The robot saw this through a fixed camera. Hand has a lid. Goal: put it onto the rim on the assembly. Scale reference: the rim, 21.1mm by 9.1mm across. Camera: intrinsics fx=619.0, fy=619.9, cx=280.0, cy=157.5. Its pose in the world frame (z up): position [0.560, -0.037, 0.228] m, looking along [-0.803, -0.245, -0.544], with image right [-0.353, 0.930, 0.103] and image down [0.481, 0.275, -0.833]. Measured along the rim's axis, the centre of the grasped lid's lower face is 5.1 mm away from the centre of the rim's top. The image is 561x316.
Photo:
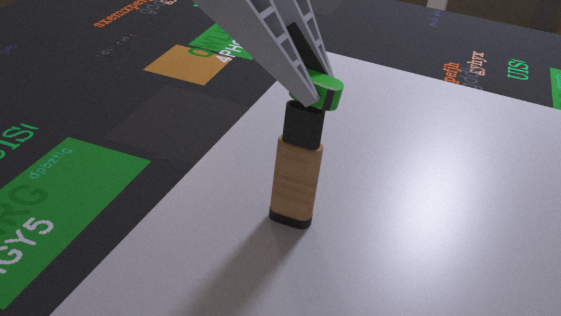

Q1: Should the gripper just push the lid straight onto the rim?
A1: Not yet. Swing the lid's back end 6° to the left, pivoting on its bottom. Shift the lid 3.3 mm to the left and 0.7 mm further from the camera. Then guide it straight on.
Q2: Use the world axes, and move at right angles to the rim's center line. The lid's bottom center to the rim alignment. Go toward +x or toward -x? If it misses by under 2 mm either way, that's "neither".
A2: neither
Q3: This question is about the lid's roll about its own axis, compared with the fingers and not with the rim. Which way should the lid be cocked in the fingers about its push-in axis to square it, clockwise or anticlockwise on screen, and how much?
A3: clockwise, 4°
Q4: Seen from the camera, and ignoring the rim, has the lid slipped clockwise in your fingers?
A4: No
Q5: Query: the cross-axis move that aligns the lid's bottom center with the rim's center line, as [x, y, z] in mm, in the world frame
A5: [0.1, -3.4, 0.0]
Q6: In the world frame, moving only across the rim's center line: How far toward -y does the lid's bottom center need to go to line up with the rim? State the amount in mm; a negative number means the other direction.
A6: 3.4
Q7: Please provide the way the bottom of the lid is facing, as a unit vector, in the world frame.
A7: [0.01, -0.11, -0.99]
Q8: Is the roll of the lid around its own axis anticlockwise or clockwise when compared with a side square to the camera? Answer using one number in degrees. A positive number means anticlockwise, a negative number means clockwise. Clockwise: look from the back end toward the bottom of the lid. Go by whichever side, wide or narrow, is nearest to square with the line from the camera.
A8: -9
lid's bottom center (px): (313, 99)
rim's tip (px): (305, 107)
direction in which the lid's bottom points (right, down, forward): [-0.20, 0.80, 0.56]
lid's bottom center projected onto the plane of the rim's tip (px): (312, 108)
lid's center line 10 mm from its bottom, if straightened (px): (315, 82)
